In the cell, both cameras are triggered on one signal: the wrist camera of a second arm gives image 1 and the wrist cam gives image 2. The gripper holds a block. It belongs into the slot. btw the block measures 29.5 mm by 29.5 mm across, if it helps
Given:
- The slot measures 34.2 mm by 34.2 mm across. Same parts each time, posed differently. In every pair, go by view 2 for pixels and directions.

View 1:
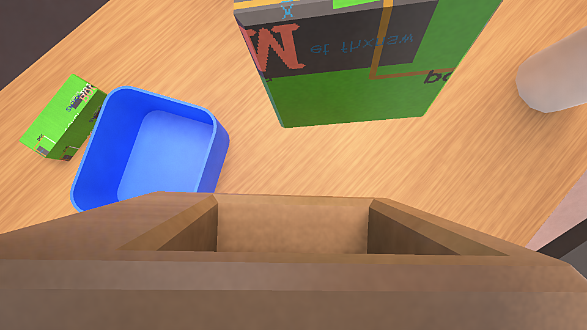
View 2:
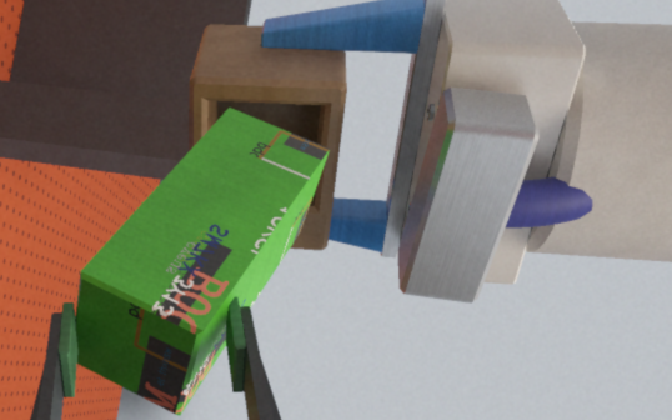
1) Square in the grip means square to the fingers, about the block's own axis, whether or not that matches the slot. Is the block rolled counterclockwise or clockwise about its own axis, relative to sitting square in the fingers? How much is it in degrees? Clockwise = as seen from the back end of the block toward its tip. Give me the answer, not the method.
Clockwise, 11°
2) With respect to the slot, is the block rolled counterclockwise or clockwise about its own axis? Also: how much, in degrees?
Clockwise, 12°
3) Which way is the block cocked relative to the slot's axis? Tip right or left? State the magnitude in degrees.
Right, 19°
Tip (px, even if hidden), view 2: x=267, y=170
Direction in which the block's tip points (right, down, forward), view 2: [0.47, -0.61, 0.64]

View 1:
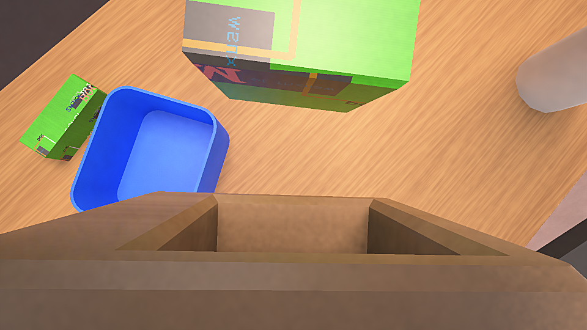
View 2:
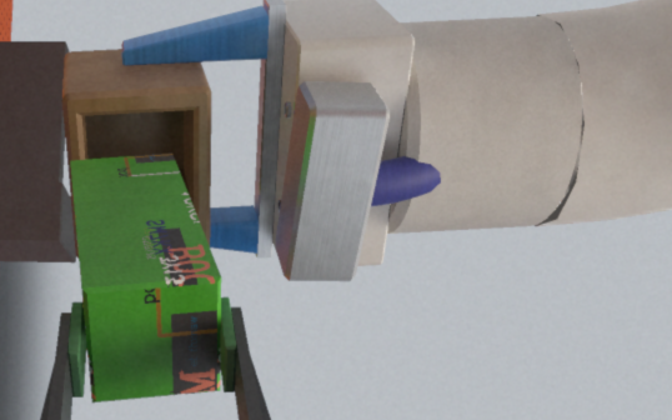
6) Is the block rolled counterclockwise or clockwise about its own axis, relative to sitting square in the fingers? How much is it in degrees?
0°
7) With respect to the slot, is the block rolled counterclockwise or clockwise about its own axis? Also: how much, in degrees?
0°
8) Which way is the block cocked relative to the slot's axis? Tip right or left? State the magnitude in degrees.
Left, 3°
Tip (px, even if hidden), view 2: x=123, y=203
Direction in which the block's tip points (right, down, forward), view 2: [-0.10, -0.51, 0.86]
